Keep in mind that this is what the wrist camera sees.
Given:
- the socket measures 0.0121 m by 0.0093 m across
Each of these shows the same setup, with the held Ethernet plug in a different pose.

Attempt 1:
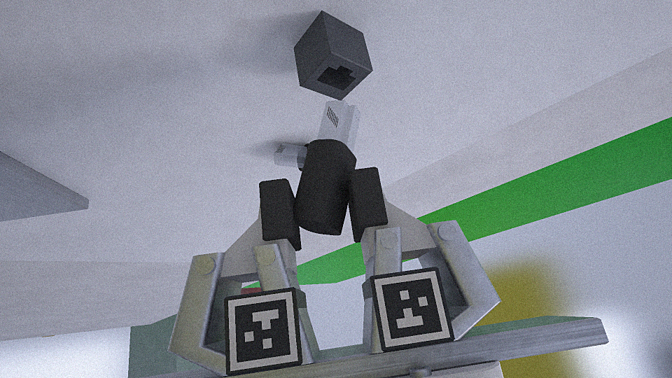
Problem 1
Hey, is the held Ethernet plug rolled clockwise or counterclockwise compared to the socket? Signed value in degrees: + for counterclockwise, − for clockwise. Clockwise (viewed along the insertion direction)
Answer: -26.6

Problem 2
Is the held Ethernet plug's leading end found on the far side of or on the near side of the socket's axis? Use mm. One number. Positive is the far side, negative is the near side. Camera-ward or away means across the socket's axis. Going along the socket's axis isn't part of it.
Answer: 0.1

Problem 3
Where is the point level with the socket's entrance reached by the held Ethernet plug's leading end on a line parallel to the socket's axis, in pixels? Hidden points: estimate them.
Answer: [336, 79]

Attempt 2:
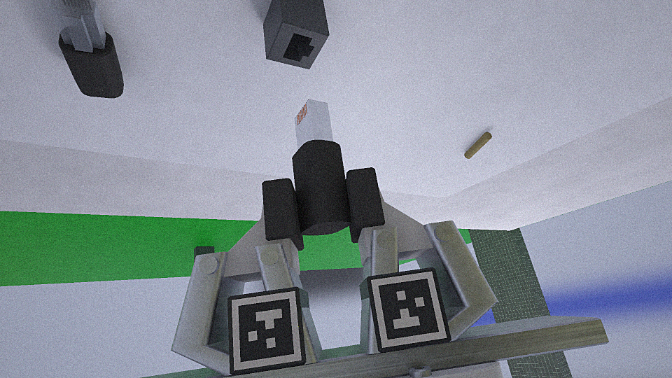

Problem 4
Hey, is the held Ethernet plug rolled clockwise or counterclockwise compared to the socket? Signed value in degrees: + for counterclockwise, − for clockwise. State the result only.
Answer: -1.2

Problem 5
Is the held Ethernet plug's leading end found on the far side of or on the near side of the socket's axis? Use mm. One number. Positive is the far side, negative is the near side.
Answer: -3.1

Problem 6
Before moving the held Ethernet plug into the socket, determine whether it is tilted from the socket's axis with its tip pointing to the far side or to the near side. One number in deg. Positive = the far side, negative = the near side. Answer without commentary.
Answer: -2.1

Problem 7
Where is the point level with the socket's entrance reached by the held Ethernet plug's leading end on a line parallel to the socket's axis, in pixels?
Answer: [300, 41]

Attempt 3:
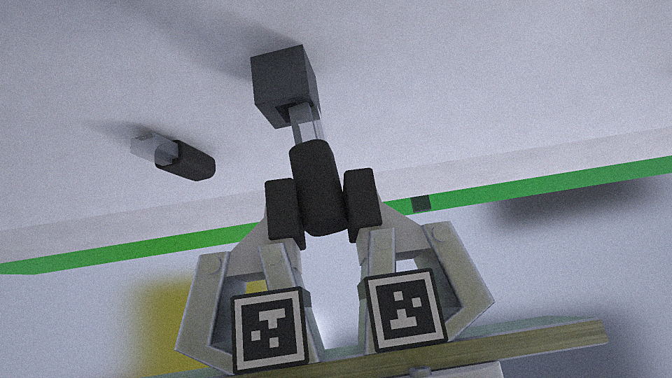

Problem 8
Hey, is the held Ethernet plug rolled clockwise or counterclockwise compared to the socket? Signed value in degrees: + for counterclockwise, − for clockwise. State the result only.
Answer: 1.2

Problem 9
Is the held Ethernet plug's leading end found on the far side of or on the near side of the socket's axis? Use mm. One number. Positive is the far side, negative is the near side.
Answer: -1.1

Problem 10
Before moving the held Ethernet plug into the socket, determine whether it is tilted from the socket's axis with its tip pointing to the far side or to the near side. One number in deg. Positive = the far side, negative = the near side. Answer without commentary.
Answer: 7.7

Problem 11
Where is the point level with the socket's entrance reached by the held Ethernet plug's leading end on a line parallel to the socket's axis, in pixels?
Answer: [302, 110]

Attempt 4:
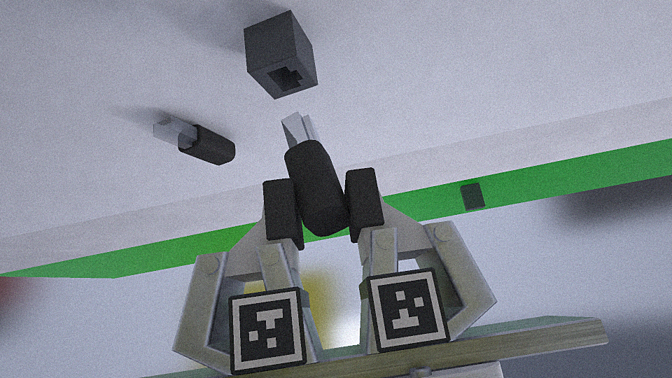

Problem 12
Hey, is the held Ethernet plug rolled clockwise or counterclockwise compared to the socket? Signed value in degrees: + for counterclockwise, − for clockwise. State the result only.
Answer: -1.0

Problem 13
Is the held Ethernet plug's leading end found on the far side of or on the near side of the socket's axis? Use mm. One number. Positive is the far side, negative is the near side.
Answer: 5.3

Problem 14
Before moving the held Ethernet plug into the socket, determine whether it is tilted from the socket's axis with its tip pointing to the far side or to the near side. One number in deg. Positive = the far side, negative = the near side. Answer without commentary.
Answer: 17.7

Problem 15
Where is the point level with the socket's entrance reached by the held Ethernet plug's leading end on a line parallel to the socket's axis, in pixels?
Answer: [292, 88]
